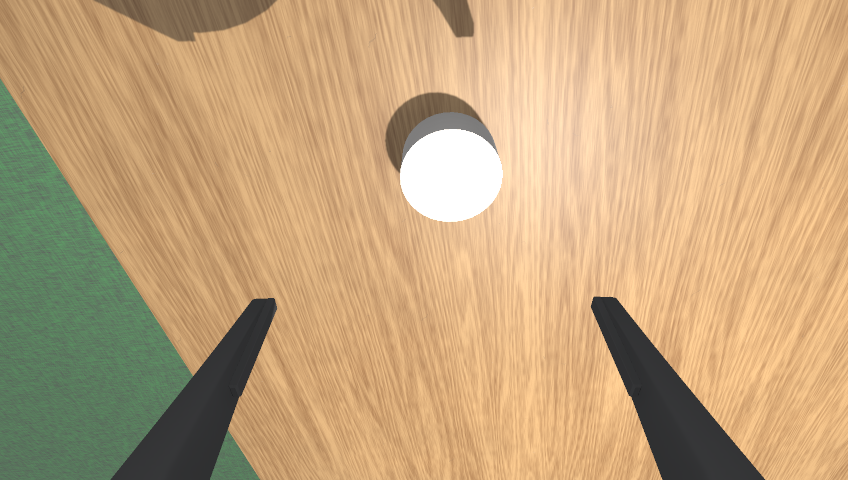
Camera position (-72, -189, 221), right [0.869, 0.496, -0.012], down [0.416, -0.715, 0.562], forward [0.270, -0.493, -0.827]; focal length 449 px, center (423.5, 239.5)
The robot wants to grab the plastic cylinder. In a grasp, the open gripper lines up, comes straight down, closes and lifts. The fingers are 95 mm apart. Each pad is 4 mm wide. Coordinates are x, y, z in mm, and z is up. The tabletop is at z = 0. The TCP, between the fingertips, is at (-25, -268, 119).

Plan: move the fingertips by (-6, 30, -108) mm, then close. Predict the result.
The fingers miss it, and close on air.

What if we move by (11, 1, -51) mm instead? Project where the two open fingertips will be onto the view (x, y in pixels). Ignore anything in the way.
(340, 225) and (577, 223)

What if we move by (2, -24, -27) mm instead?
(280, 297) and (529, 296)
